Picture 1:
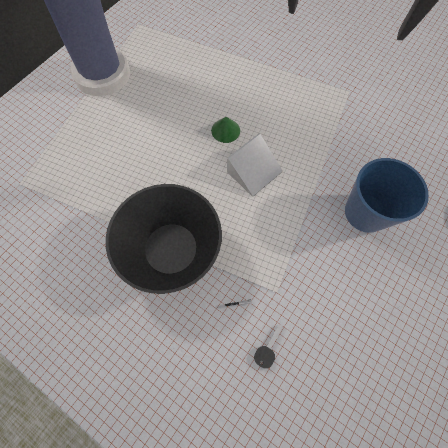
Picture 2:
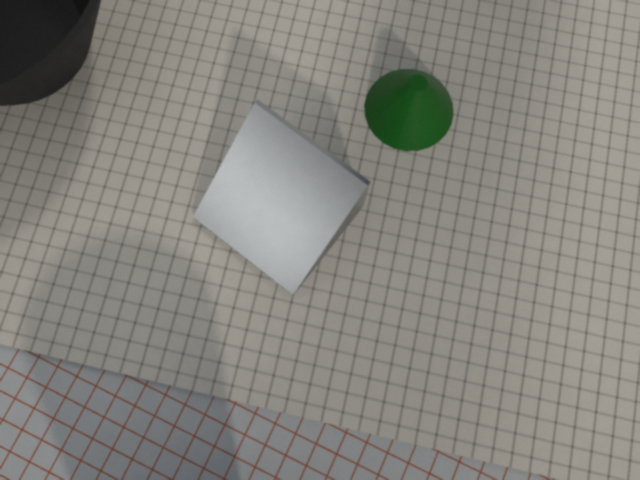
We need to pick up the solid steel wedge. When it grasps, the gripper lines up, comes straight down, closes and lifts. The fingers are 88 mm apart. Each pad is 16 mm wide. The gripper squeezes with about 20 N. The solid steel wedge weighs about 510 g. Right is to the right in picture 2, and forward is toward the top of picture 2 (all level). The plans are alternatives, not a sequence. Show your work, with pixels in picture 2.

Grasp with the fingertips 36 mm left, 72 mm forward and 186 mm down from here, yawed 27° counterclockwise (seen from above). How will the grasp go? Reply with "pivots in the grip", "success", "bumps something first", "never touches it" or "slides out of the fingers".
Open fingertips: [243, 69] and [300, 250]
Their height above the table: 23 mm
Way in: clear.
The fingers overlap it by 14 mm from their tips.
They meet a corner or a slope.
That's too steep for friction to hold.
Answer: slides out of the fingers

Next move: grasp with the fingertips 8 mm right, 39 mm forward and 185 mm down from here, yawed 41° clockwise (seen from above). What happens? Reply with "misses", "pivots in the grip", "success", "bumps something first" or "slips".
Open fingertips: [291, 297] and [447, 167]
Their height above the table: 24 mm
Way in: clear.
Between the pads: nothing. They close 2 mm to the side of it.
Answer: misses
